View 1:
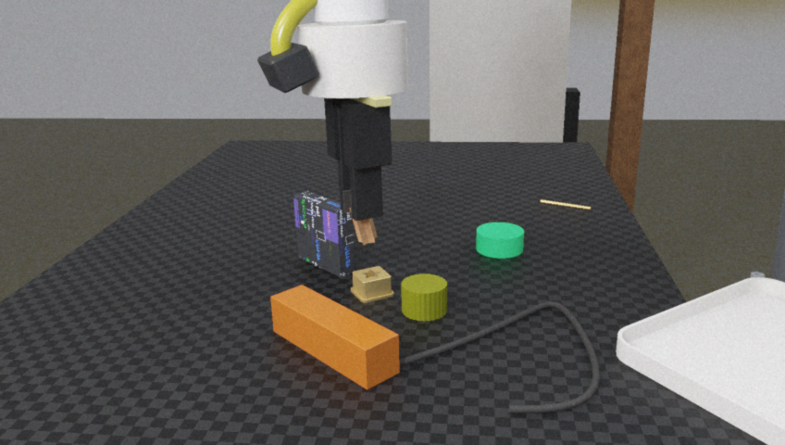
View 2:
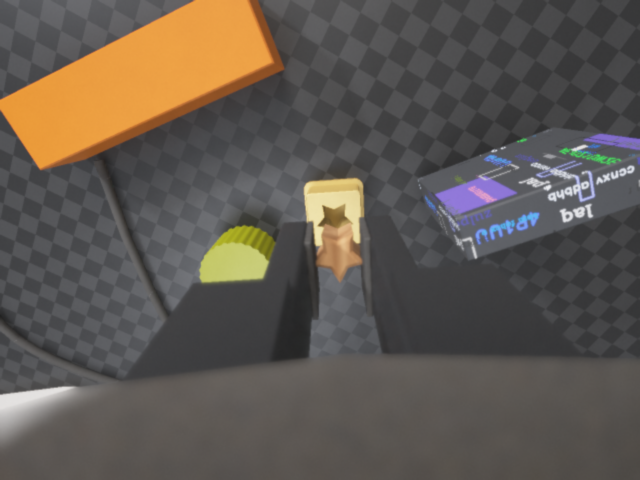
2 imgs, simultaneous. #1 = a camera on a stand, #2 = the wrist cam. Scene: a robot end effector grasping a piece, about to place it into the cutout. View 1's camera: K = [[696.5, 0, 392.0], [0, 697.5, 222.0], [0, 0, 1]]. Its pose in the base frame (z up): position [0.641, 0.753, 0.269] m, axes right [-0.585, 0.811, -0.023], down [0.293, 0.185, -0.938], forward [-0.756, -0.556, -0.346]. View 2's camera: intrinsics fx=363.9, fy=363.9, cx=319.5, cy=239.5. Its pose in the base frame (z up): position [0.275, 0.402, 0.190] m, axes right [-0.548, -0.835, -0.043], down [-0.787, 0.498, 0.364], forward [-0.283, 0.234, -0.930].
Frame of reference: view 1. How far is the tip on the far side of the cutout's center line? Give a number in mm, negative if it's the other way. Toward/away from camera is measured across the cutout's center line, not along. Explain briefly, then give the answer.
View 1: tip at [368, 241], cutout at [371, 273]
View 2: tip at [338, 240], cutout at [334, 219]
Let g be the gap along the axis, d the offset away from view 1's camera, and s the offset to the right in view 1
s ≈ -1.5 mm
In view 1 it looks 26.1 mm out along the axis: 0.91 g + 0.41 d = 26.1
In view 2 it looks 1.7 mm across the axis (right is positive): 0.95 d - 0.31 s = 1.7
Solving: g = 28.1 mm, d = 1.3 mm
Answer: 1.3

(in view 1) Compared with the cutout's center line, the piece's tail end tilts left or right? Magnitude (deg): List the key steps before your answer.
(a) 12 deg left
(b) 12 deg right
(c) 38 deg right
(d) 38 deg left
Tip at [368, 241]
10 mm back along its center line: [365, 230]
If it were straight, that would be at [368, 229]
The difference has a component of 2.5 px left
At about 1.25 px/mm, that's 2.5 / 1.25 = 2.0 mm
Its tail end leans asin(2.0 / 10) = 12° that way, so its tip points right
Answer: a

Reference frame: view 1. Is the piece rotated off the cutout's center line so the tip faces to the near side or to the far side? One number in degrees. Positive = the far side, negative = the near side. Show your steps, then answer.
If it were straight, the piece would be seen about 68° from end-on
It's seen about 64° from end-on
Its tail end leans 68 - 64 = 4° to the near side, so its tip points to the far side
Answer: 4

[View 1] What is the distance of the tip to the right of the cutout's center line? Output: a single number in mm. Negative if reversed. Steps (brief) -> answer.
Tip at [368, 241], cutout at [371, 273]
Gap along the axis ≈ 28.1 mm
Pushed straight in, it lands at [369, 273]
Its miss has a component of 1.8 px left
Scale that way ≈ 1.22 px/mm
Offset = 1.8 / 1.22 = 1.5 mm
Answer: -1.5

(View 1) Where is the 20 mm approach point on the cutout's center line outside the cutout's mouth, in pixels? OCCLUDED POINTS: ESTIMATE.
[370, 251]

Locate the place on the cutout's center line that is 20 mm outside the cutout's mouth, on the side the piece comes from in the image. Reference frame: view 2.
[334, 234]

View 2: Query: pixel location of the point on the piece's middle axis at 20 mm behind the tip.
[338, 249]

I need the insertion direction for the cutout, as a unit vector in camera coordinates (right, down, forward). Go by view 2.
[0.04, -0.36, 0.93]

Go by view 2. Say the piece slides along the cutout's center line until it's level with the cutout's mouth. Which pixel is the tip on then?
[338, 217]

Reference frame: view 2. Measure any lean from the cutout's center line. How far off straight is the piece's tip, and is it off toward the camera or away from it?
13°, away from the camera

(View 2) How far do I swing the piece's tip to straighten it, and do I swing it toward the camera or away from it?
13°, toward the camera

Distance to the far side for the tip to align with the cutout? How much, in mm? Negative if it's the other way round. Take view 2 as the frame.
0.9
